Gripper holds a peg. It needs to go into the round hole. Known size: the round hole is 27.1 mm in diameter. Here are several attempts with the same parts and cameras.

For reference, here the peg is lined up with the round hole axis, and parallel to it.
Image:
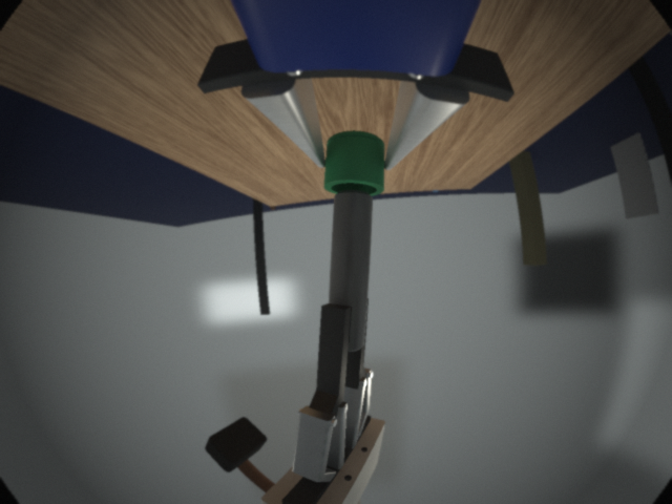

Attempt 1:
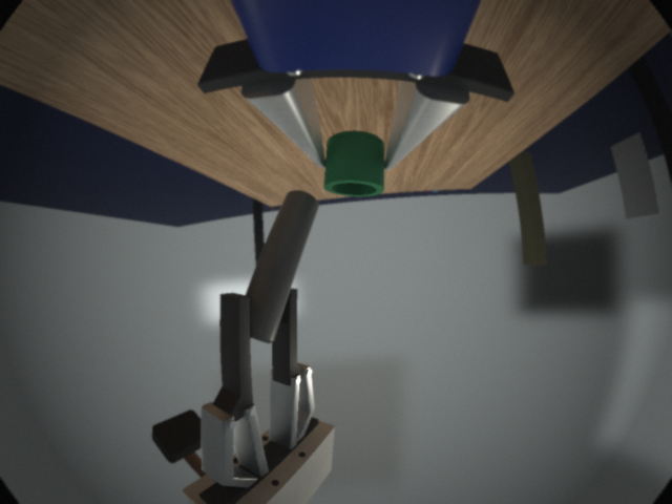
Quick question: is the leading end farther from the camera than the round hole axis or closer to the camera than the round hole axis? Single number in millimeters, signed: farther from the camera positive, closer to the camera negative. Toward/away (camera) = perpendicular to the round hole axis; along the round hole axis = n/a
16.0
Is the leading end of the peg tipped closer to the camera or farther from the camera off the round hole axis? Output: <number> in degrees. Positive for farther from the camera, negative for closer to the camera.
22.8
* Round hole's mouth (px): (353, 189)
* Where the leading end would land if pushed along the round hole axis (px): (303, 193)
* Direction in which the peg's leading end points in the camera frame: [0.25, -0.88, 0.39]
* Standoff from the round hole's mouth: 4.3 mm

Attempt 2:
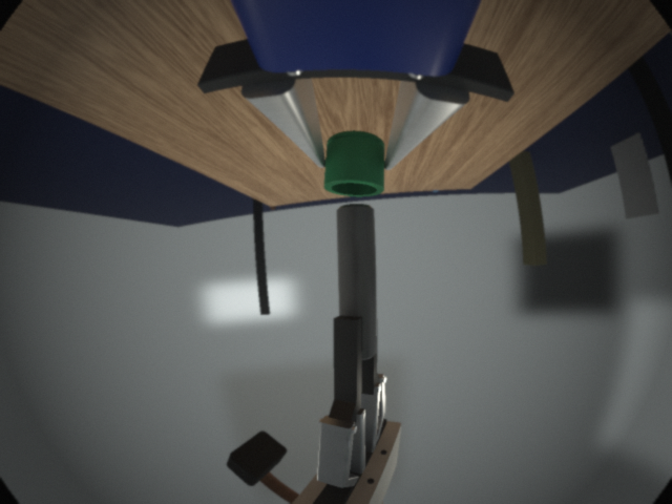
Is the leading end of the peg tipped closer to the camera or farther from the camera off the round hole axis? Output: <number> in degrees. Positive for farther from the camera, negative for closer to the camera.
1.0
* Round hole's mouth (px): (353, 189)
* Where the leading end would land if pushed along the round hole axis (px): (355, 191)
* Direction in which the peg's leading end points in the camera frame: [-0.02, -1.00, 0.03]
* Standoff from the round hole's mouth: 9.7 mm

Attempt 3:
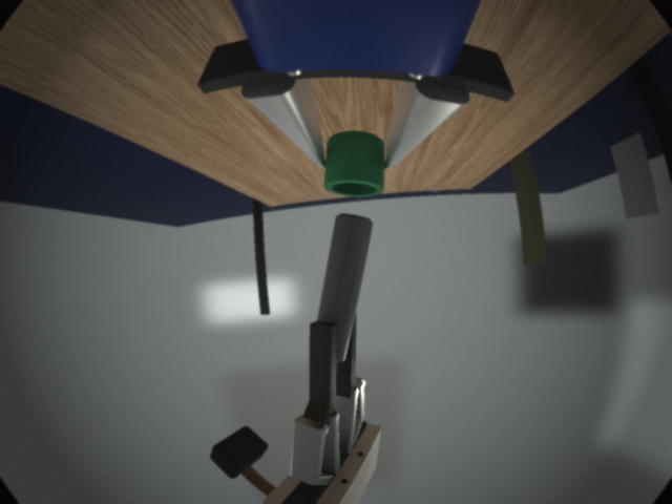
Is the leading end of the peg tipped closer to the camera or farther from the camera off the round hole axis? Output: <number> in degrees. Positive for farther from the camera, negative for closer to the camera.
-2.6
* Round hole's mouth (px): (353, 189)
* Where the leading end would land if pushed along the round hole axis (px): (356, 191)
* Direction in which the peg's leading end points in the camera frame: [0.18, -0.98, -0.05]
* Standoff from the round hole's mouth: 15.6 mm

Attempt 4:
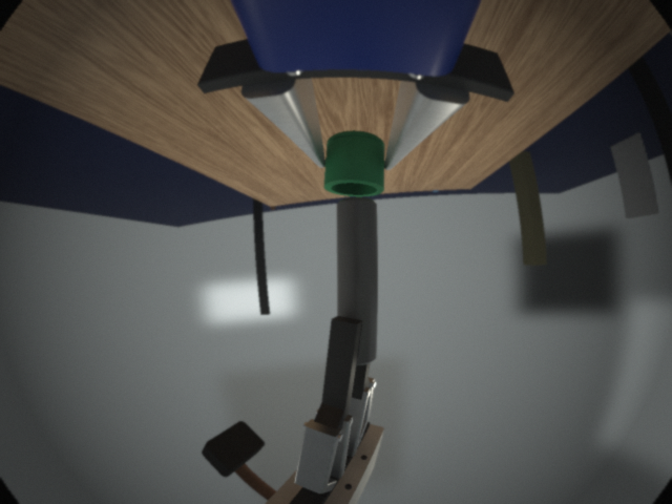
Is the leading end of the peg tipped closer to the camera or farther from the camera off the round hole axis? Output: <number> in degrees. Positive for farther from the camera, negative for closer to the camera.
1.6
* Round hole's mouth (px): (353, 189)
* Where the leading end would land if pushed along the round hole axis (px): (357, 187)
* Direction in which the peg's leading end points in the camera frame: [0.00, -1.00, 0.04]
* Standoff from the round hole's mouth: 8.2 mm

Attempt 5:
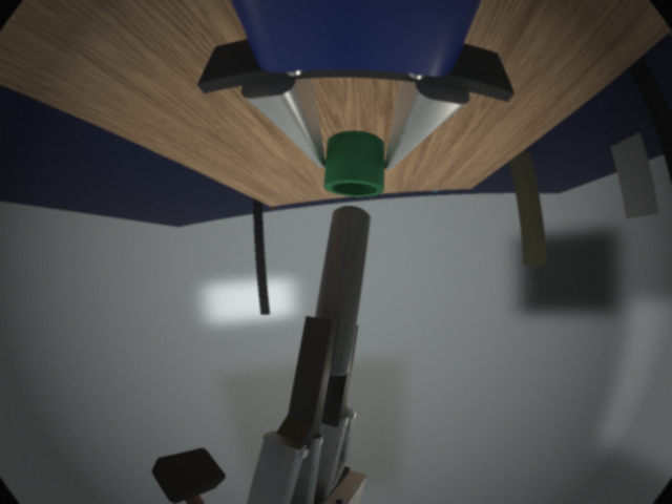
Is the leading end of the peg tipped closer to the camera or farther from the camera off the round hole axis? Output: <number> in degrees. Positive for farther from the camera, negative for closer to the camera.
16.2
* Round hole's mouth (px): (353, 189)
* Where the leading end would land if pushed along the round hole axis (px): (353, 190)
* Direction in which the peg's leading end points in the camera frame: [0.16, -0.95, 0.28]
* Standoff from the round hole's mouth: 13.9 mm

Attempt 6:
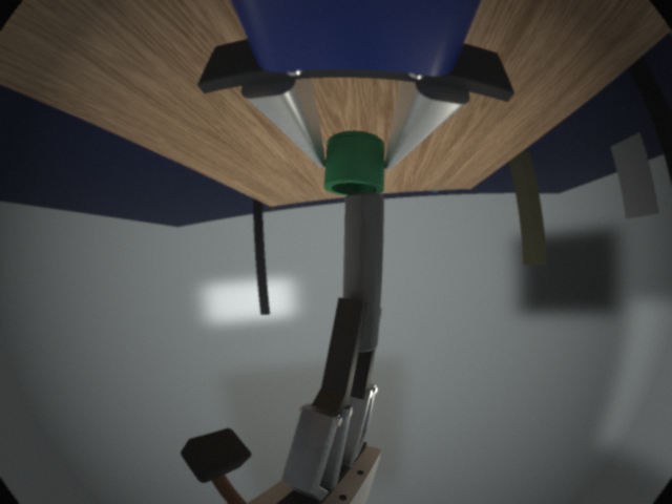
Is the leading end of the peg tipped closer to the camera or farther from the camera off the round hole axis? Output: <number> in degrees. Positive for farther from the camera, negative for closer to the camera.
-3.8
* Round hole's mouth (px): (353, 189)
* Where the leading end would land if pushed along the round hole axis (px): (365, 189)
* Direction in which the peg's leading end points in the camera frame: [0.03, -1.00, -0.06]
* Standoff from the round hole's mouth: 3.6 mm

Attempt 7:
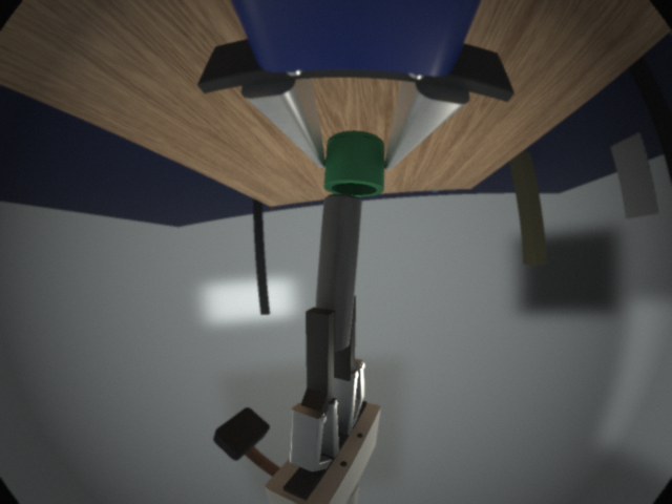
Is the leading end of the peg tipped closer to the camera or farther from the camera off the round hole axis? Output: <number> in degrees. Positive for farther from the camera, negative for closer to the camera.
-1.4
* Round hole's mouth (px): (353, 189)
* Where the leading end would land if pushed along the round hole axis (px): (343, 190)
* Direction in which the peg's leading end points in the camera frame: [0.08, -1.00, -0.02]
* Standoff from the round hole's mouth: 4.5 mm
